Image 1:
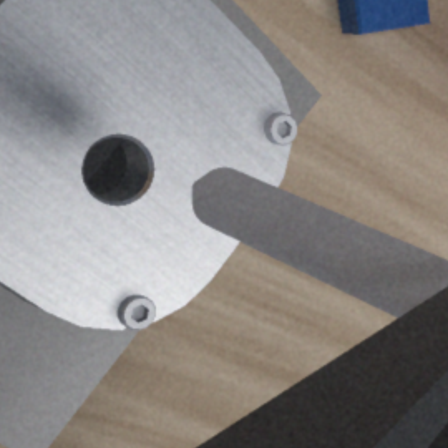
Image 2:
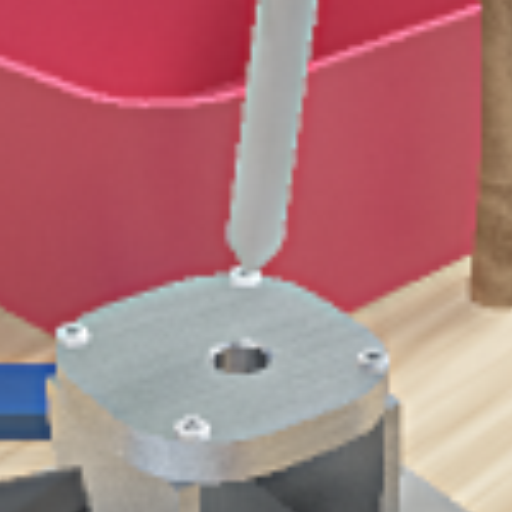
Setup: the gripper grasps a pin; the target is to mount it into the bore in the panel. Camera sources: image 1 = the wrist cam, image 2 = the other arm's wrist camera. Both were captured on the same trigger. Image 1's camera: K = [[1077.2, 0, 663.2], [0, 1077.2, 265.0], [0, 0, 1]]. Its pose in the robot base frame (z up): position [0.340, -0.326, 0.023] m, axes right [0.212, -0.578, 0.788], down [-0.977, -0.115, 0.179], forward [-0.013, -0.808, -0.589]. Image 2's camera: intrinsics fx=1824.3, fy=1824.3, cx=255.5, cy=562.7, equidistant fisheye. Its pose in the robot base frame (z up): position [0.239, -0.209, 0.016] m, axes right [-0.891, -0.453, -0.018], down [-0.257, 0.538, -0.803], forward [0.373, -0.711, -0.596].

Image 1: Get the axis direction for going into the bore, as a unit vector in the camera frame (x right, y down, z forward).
[-0.79, -0.18, 0.59]
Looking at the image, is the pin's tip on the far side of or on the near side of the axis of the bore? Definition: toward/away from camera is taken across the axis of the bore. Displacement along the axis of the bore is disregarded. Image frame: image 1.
far side
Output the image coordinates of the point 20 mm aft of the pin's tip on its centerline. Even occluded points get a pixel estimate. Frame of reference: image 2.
(270, 125)
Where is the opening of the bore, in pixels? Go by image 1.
(119, 170)
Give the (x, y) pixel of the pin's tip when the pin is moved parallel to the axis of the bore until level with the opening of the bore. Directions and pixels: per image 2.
(252, 344)
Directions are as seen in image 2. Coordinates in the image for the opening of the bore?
(240, 357)
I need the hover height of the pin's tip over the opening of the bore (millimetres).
11.1
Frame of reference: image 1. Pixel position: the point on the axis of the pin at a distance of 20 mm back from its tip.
(311, 238)
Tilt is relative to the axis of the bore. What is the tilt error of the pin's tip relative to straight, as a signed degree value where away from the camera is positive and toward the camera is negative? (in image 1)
-5°
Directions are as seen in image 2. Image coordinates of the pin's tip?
(250, 269)
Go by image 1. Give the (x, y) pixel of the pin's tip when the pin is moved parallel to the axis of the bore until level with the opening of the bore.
(149, 174)
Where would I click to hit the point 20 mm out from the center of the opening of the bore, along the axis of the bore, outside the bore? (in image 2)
(236, 218)
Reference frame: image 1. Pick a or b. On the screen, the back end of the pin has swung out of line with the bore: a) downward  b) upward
a
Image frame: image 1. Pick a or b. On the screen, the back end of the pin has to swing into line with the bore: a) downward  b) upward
b
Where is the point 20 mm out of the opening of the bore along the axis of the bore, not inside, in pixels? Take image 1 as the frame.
(212, 194)
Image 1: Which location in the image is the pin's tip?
(199, 187)
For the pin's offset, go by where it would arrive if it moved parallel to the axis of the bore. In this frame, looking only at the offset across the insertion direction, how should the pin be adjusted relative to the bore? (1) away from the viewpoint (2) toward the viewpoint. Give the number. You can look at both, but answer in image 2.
2
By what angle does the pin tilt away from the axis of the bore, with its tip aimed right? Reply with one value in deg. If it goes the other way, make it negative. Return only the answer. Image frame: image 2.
-8
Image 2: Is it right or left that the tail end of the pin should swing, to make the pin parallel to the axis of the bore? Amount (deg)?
8 degrees left
